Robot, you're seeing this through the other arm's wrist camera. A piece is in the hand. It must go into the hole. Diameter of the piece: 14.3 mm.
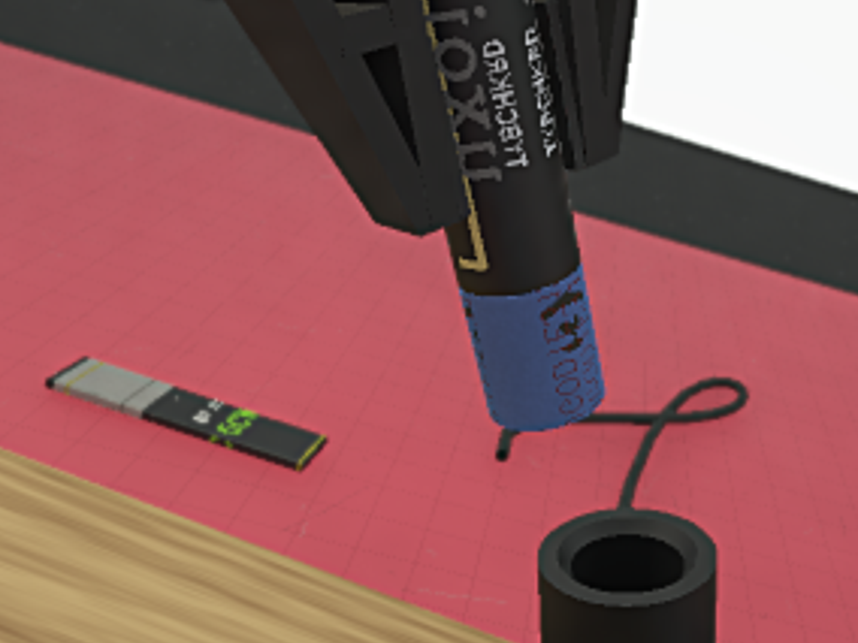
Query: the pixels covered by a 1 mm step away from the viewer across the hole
4.2
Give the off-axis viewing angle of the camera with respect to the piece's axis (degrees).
61
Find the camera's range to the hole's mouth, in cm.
13.9 cm
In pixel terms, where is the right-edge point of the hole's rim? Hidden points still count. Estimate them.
(684, 551)
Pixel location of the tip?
(547, 402)
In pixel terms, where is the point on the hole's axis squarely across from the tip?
(626, 397)
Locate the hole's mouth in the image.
(627, 553)
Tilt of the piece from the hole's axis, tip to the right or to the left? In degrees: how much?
9° right
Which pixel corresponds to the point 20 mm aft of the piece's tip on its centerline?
(515, 249)
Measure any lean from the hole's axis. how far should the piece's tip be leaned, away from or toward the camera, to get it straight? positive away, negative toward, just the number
-6°
